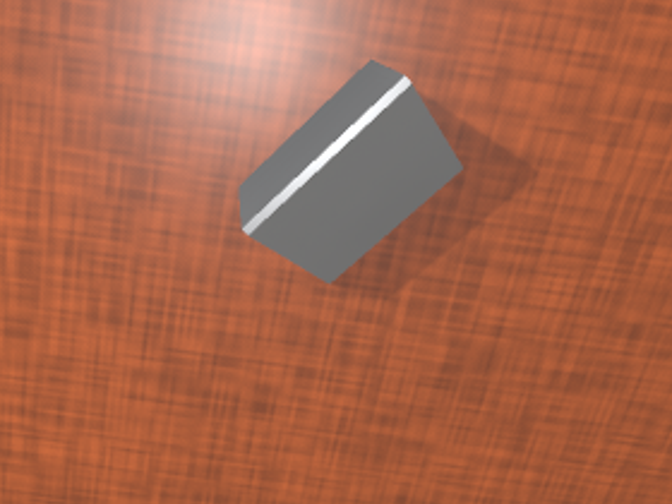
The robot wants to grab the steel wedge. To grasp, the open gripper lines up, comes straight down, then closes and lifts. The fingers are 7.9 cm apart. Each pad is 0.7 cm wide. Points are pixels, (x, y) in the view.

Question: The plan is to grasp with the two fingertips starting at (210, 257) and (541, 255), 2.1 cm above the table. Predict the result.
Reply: It slips out as the fingers close.
